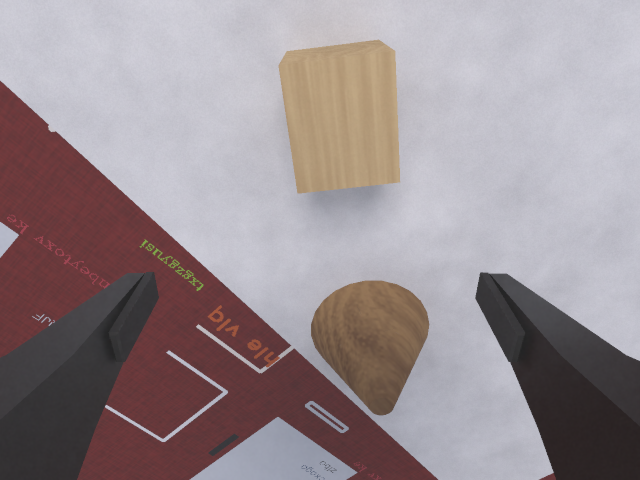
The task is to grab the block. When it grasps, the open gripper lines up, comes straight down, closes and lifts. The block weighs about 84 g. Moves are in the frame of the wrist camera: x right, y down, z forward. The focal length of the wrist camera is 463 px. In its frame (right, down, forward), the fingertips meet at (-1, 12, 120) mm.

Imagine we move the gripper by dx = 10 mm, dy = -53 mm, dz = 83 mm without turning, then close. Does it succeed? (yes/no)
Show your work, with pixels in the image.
Open fingertips: (245, 144) and (434, 145)
Their height above the table: 51 mm
Way in: clear.
The fingers overlap it by 5 mm from their tips.
Width at the pads: 47 mm
Once gripped, the pads press on it about 5° from head-on.
Weight: about 84 g
Center of mass: (340, 112), 9 mm horizontally from the middle of where it's gripped
The pads can hold that.
Answer: yes
